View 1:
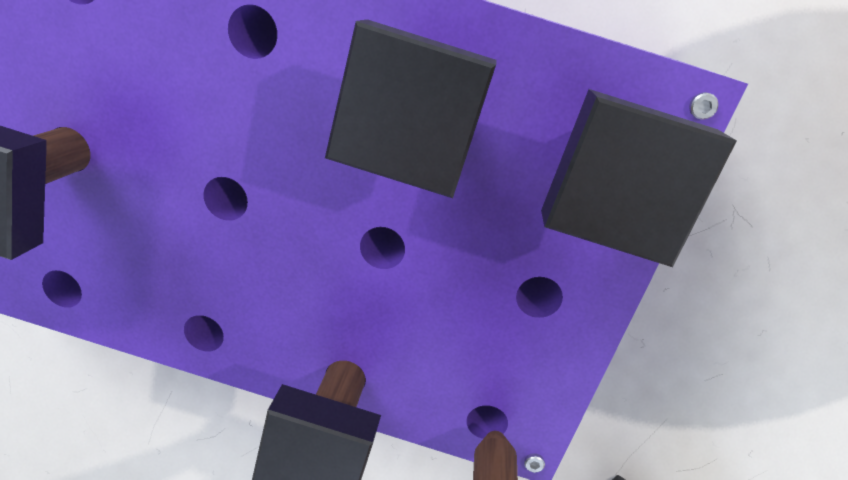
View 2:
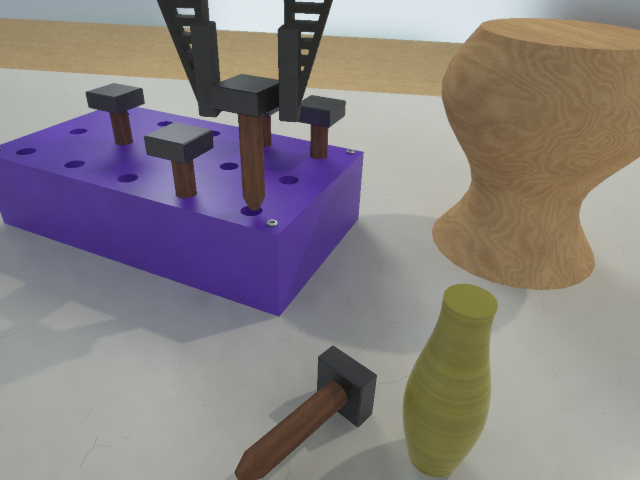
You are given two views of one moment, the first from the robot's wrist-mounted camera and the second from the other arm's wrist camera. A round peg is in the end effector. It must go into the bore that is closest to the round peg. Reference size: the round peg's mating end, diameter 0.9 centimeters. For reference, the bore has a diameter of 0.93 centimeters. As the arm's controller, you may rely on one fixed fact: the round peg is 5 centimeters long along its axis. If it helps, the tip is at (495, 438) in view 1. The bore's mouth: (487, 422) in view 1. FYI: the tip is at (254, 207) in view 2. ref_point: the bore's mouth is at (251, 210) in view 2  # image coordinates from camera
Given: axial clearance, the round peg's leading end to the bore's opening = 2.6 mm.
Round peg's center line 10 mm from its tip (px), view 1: (495, 471)
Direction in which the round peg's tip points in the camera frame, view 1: [0.12, -0.37, 0.92]
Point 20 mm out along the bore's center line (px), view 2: (249, 166)
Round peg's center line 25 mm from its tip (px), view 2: (251, 150)
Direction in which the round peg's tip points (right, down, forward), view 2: [-0.03, 0.84, 0.54]
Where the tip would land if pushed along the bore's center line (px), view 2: (254, 213)
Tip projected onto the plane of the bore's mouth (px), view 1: (495, 430)

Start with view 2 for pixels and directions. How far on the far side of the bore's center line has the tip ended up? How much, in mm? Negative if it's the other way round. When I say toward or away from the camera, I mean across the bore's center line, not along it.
-2.5

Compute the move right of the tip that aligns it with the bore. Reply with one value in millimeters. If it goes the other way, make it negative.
-1.3

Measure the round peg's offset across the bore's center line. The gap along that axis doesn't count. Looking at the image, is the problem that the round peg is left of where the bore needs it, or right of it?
It's right of it.

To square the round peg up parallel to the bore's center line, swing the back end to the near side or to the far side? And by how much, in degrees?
0°
